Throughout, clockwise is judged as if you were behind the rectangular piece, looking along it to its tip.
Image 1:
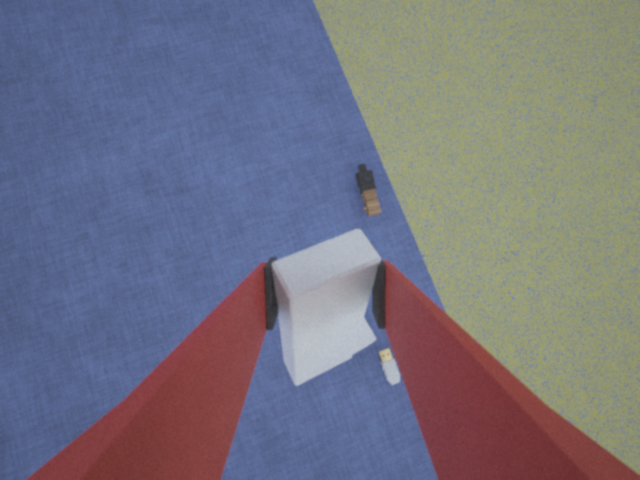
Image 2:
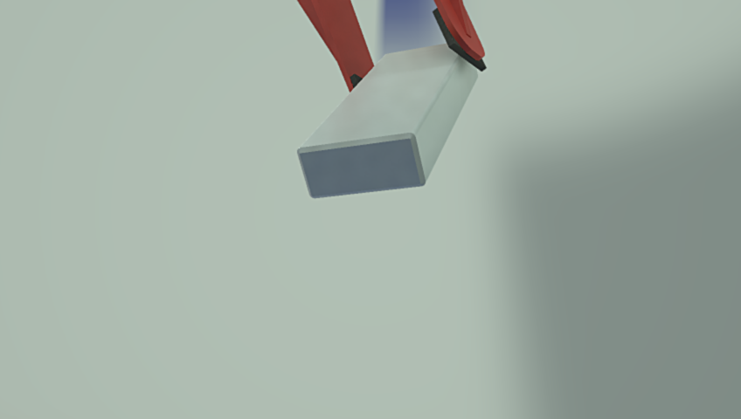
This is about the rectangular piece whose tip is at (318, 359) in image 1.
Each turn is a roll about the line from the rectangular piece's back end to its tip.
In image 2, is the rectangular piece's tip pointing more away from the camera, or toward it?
Toward

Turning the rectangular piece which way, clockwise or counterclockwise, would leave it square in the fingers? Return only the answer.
Clockwise
